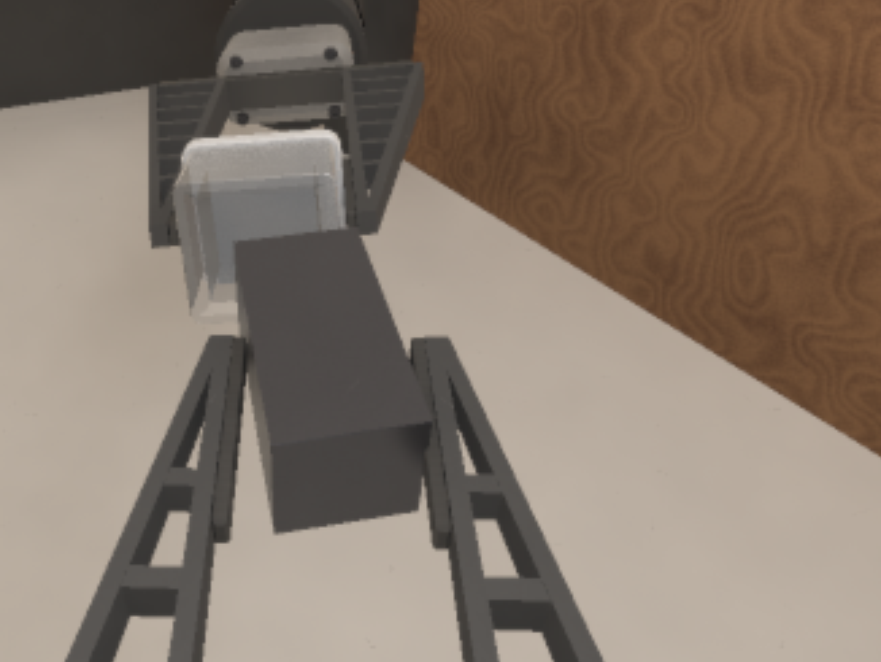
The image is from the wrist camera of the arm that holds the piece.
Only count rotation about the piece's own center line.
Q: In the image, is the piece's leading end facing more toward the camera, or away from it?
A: Away
